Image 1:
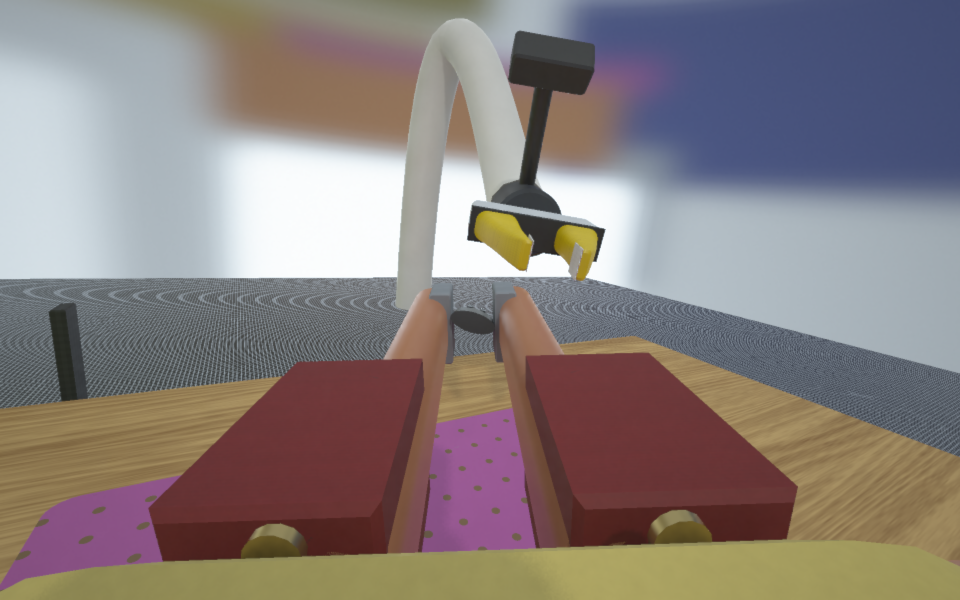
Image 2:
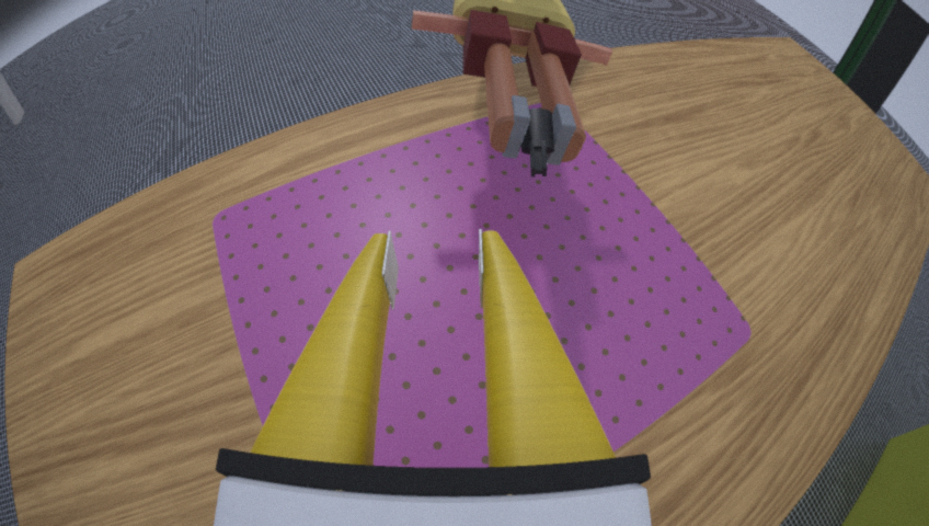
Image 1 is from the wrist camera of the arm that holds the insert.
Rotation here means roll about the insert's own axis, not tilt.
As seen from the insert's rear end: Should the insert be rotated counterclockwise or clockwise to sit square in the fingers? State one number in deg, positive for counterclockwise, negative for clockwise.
+18

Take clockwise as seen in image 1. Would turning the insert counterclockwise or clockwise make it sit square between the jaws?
Counterclockwise
